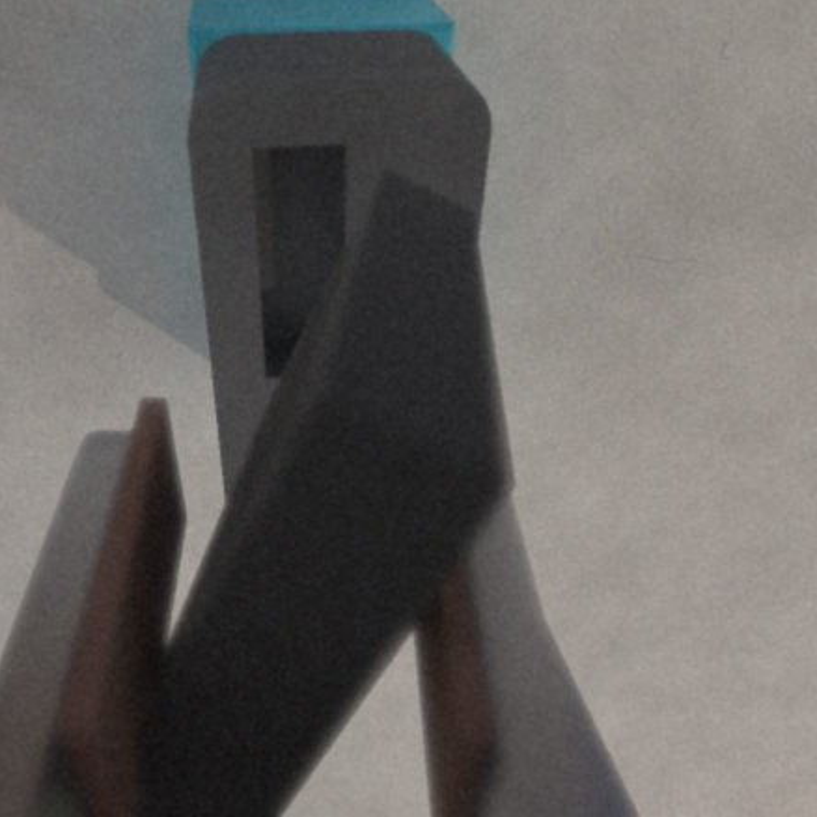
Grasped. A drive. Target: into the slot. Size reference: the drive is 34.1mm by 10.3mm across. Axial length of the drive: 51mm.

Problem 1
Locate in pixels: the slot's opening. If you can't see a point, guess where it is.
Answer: (302, 271)
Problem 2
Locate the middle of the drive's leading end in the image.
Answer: (357, 324)
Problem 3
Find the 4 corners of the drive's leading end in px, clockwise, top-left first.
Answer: (384, 166), (473, 211), (335, 457), (258, 421)
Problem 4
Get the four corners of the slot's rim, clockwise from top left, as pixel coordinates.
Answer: (251, 147), (346, 144), (343, 373), (265, 378)
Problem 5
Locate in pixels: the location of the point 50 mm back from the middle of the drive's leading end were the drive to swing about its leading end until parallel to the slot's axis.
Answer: (456, 749)
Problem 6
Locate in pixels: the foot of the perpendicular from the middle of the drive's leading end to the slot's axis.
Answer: (315, 365)
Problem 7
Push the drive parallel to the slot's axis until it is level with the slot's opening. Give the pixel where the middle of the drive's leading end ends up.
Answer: (337, 235)
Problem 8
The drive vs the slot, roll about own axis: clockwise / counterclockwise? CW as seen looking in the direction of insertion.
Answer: clockwise
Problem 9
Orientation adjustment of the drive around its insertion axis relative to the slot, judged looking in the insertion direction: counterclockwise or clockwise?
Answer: counterclockwise
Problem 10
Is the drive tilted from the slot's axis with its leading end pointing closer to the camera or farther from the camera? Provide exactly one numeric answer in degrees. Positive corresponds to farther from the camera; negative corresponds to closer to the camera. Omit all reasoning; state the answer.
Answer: 12
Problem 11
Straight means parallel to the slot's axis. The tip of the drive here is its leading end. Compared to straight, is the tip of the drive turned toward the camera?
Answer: No
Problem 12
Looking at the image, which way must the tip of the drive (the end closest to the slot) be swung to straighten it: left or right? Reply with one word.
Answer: left
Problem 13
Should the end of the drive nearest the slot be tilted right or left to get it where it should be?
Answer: left
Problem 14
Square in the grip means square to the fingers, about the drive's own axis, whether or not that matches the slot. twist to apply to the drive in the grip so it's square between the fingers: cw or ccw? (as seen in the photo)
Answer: ccw
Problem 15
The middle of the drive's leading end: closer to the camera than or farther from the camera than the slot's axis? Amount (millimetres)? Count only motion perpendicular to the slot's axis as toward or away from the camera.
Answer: closer, 4.4 mm
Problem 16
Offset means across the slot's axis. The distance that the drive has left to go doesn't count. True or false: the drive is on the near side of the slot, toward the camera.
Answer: True
